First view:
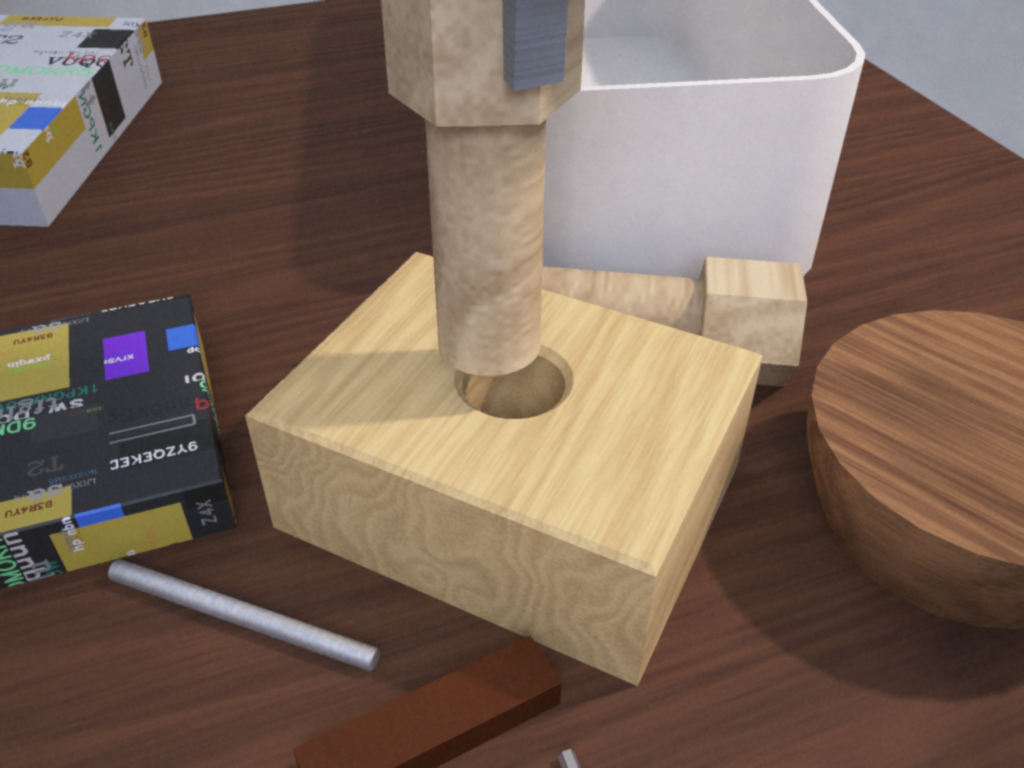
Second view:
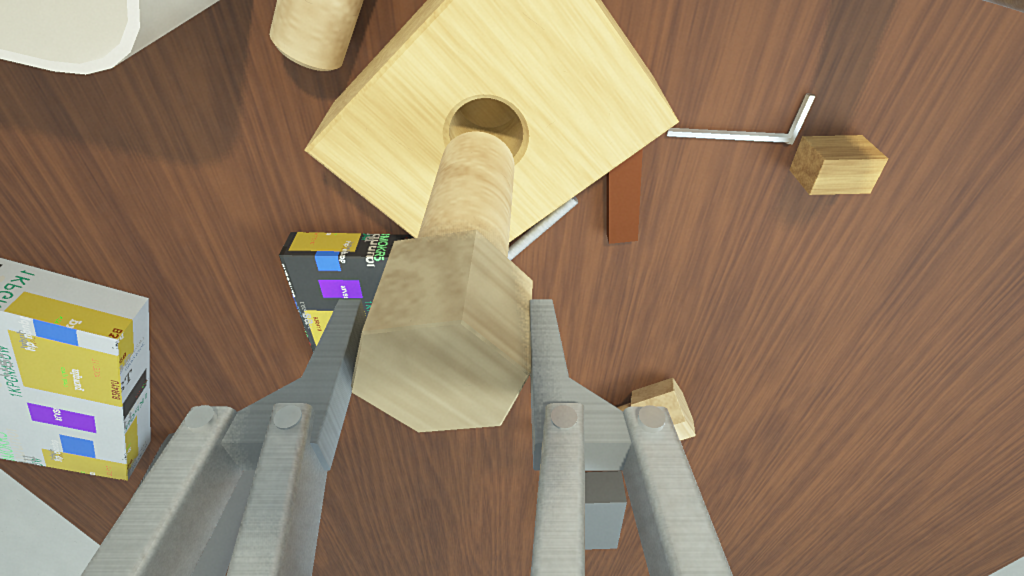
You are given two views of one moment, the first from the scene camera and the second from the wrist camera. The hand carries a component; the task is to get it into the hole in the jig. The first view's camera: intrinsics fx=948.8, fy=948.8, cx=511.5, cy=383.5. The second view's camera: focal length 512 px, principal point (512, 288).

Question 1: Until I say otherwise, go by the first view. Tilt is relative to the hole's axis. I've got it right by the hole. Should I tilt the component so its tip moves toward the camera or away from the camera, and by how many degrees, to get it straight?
Tip away from the camera, 2.9°
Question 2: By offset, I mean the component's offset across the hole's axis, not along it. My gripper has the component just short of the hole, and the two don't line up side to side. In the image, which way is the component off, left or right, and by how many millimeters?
Left, 5.9 mm
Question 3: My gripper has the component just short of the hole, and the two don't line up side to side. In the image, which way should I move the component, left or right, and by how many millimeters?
Right, 5.9 mm
